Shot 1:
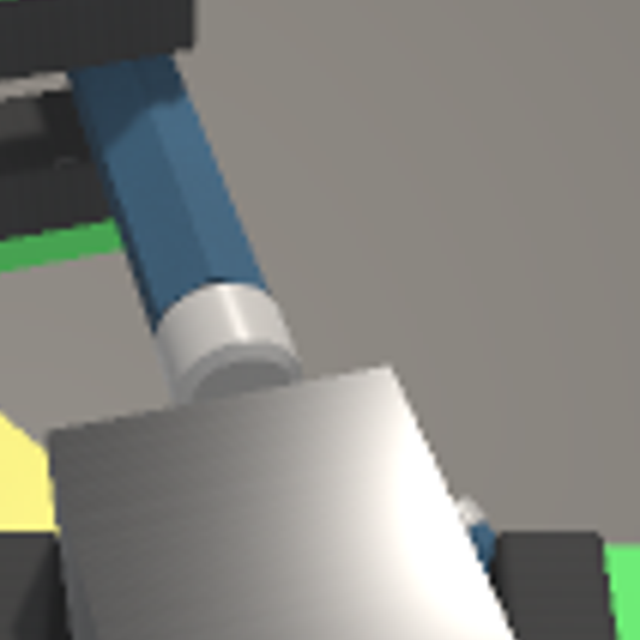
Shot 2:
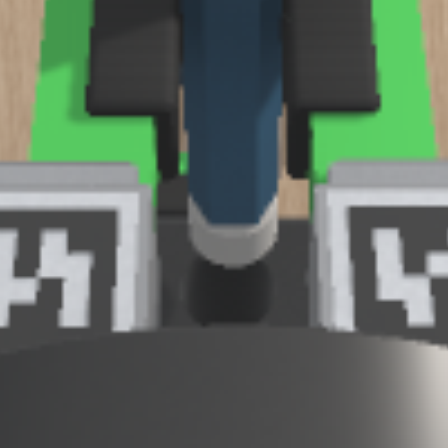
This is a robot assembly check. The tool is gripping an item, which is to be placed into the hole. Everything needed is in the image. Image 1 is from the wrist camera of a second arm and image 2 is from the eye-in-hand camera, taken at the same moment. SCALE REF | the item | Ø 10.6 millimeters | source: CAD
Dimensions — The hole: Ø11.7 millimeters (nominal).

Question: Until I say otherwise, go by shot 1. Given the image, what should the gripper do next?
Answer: Shift the item 3 mm to the left. Then push it straight in.
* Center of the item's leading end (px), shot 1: (242, 399)
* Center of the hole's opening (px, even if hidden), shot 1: (237, 496)
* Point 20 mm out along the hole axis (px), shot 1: (176, 322)
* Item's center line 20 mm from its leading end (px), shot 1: (183, 240)
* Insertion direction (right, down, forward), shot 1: [0.26, 0.71, -0.66]
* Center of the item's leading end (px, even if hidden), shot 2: (233, 230)
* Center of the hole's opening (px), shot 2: (228, 288)
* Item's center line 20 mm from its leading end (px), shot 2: (232, 138)
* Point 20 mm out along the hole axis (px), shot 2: (227, 203)
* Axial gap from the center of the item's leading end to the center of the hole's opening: 9 mm
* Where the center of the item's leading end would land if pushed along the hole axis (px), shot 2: (233, 268)
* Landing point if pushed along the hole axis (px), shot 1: (272, 482)
